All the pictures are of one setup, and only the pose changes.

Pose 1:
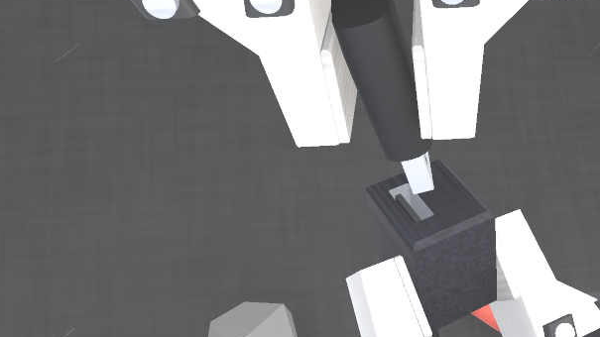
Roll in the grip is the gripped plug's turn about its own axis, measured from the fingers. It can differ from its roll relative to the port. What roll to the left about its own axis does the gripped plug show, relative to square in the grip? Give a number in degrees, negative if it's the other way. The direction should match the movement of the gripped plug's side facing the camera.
-6
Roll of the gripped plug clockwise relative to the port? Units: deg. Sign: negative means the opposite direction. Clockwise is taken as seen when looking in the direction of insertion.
22

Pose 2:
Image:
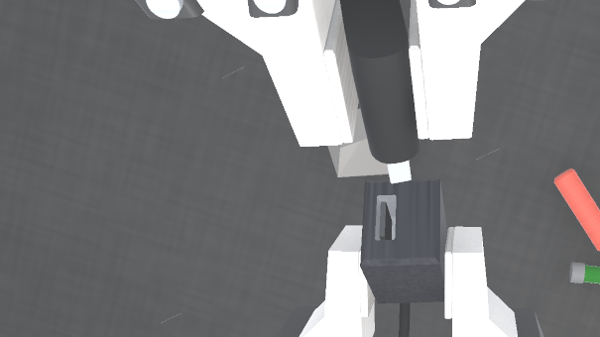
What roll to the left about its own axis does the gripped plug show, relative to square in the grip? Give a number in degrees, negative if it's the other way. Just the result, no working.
-10
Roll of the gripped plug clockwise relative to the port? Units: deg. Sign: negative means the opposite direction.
-11

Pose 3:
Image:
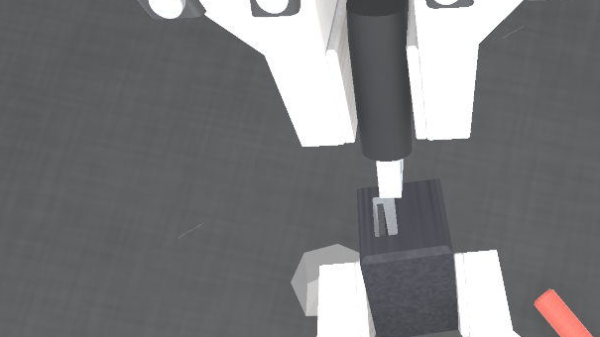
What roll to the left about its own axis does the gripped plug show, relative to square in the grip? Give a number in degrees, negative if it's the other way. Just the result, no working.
0
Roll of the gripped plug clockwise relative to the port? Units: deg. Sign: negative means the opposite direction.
6

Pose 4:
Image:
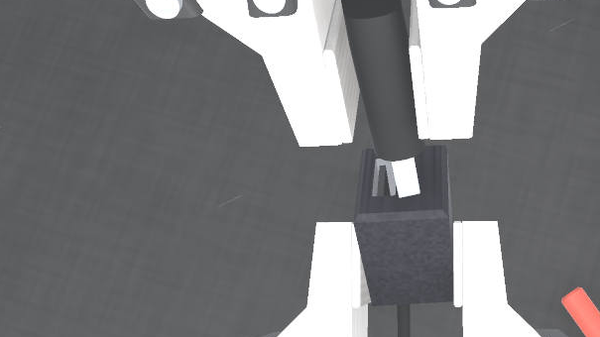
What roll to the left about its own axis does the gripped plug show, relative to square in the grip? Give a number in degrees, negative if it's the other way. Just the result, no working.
-10
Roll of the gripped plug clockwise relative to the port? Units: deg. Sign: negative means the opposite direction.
-10

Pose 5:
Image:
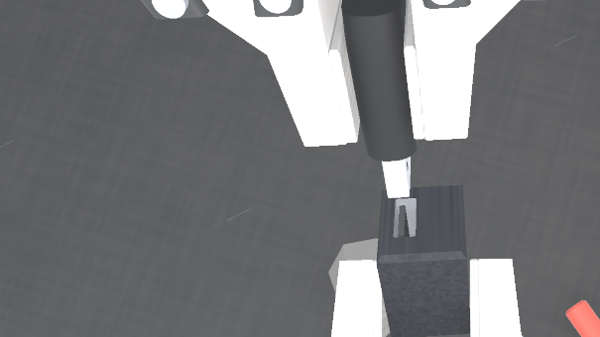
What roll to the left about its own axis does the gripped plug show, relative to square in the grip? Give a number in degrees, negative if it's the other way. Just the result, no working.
0
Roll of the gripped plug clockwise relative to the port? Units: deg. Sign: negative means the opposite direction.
0

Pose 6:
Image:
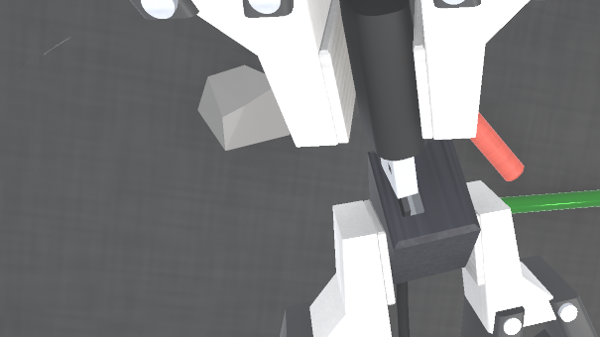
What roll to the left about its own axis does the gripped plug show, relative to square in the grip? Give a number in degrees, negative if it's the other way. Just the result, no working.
-20
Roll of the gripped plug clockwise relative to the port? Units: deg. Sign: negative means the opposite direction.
-4

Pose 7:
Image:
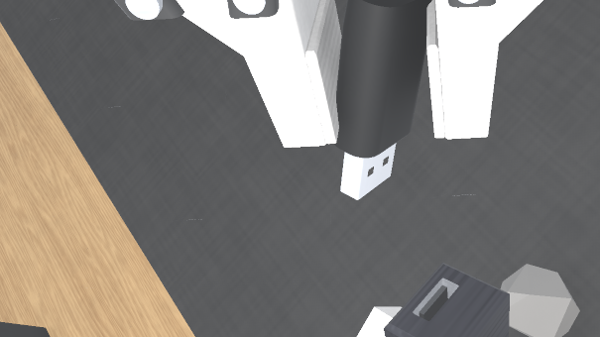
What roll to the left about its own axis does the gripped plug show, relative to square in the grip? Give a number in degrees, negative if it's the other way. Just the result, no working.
31
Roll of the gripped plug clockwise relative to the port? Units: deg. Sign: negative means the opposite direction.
-4

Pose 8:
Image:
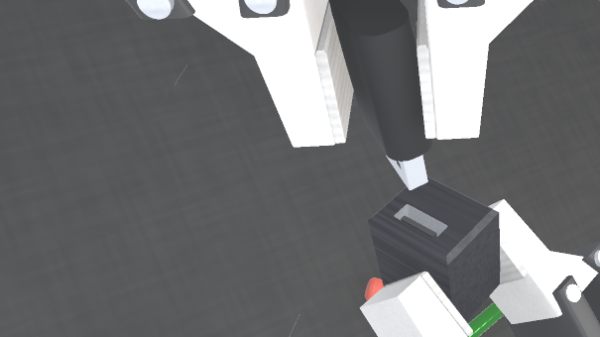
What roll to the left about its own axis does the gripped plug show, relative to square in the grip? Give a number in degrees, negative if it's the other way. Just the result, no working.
-27
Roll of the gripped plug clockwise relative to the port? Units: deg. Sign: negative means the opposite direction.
24
